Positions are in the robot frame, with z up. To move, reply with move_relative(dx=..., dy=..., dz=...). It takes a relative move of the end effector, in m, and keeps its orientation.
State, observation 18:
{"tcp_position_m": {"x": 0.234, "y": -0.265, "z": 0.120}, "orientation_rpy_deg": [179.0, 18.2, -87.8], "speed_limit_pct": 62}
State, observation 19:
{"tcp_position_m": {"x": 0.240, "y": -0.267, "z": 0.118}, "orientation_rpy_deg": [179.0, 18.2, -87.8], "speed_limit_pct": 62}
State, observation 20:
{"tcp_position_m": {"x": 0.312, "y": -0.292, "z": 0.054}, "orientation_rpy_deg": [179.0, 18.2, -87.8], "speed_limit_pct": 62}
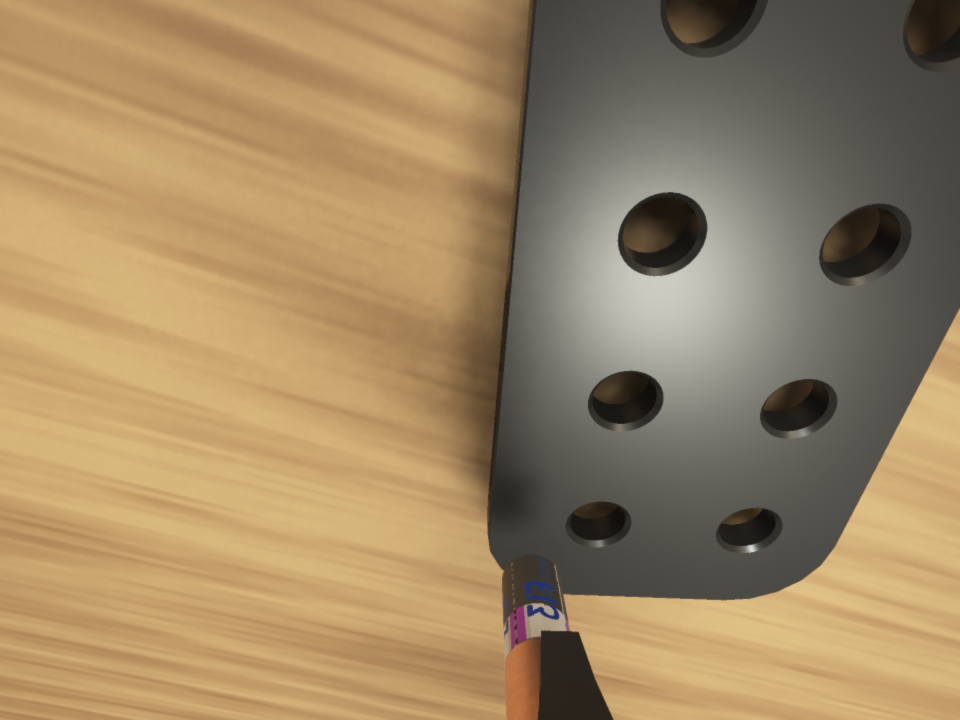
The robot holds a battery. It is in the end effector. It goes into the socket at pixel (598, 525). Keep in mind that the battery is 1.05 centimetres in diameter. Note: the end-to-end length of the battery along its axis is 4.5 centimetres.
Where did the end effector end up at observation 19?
{"x": 0.240, "y": -0.267, "z": 0.118}

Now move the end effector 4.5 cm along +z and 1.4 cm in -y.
move_relative(dx=0.000, dy=-0.014, dz=0.045)

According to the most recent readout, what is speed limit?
62%
